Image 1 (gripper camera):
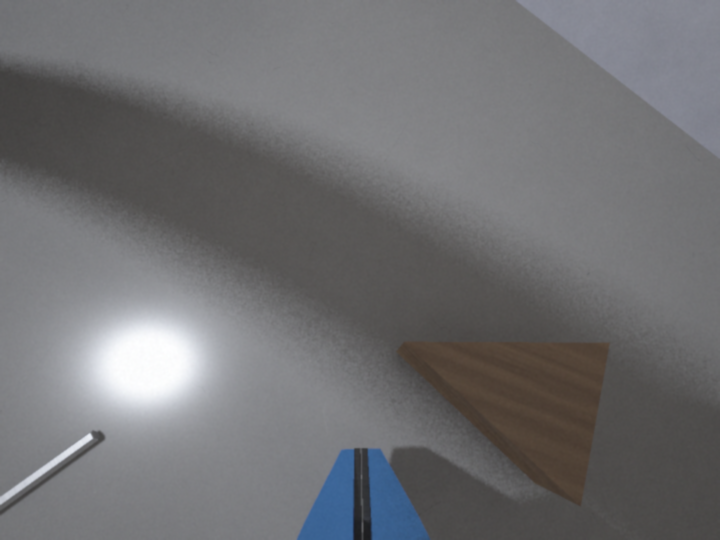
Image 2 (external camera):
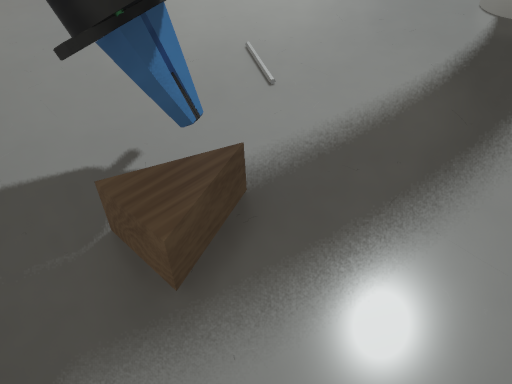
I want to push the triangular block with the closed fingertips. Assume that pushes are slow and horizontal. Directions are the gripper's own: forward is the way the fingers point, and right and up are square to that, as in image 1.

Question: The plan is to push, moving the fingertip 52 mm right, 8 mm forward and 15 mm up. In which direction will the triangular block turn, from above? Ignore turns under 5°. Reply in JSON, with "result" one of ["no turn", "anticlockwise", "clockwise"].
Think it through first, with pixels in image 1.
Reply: The push goes from [361, 459] to [502, 404].
In image 1, it goes mostly right.
The center of mass is at [511, 392]. Projected to the push's height, it's at [524, 392].
The push's line passes through the center of mass.
Pushing right, through the center of mass, slides it with almost no turn.
Answer: {"result": "no turn"}
